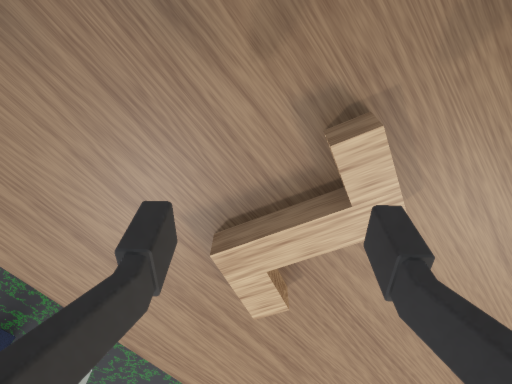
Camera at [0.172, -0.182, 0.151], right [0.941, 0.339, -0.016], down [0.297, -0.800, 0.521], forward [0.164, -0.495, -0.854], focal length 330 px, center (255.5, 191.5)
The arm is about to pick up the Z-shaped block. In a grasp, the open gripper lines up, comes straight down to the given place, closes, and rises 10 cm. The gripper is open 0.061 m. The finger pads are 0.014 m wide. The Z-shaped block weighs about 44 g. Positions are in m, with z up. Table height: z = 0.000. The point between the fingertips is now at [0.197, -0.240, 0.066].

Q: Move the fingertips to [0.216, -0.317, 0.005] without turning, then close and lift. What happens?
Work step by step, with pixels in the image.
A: Open fingertips: [201, 267] and [303, 269]
Their height above the table: 0.005 m
Way in: clear.
The fingers overlap it by 0.014 m from their tips.
Width at the pads: 0.031 m
Once gripped, the pads press on it head-on.
Weight: about 44 g
Center of mass: [304, 230], 0.043 m horizontally from the middle of where it's gripped
The pads can hold that.
Answer: It's held firmly, and lifts cleanly.

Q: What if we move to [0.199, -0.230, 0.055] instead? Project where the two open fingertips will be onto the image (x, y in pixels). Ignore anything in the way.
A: [195, 182] and [378, 185]

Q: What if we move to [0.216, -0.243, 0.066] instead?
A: [228, 246] and [412, 250]

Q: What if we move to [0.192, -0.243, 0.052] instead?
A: [168, 200] and [338, 203]

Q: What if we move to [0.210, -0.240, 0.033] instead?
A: [224, 183] and [373, 186]

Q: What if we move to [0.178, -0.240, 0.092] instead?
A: [76, 263] and [326, 268]

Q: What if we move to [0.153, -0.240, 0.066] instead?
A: [30, 181] and [235, 185]
